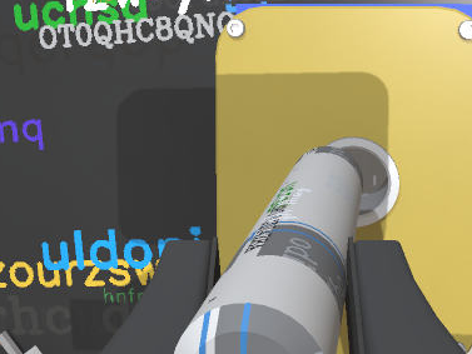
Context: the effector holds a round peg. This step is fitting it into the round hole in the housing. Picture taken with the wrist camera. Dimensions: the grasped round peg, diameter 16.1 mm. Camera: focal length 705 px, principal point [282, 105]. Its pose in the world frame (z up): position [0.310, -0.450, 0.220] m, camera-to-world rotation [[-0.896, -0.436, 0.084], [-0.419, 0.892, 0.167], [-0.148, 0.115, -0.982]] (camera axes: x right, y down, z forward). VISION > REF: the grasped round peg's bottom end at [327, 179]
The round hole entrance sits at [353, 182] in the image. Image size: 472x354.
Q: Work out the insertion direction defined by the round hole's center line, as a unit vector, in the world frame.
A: [0.00, 0.00, -1.00]
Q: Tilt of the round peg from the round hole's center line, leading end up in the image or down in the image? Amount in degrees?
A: 0 degrees
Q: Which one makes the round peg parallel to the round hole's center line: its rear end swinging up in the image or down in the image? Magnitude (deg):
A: 0 degrees
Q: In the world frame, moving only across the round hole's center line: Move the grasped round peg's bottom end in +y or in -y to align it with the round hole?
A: +y
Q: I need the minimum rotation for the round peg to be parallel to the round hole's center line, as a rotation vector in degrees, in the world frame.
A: [0, 0, 0]
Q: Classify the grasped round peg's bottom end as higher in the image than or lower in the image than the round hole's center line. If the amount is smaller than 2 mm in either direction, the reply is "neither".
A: higher
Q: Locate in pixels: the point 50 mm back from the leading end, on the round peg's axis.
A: [300, 249]
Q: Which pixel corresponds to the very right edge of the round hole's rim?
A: [388, 183]
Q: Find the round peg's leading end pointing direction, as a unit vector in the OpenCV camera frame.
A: [0.15, -0.11, 0.98]
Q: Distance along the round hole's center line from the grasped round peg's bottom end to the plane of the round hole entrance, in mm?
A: Can't tell exactly when looking along the axis: probably 5 to 24 mm. A side view would help.
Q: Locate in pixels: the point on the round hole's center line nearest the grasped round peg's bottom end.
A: [349, 199]
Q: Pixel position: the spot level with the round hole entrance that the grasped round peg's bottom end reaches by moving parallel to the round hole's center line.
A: [333, 164]
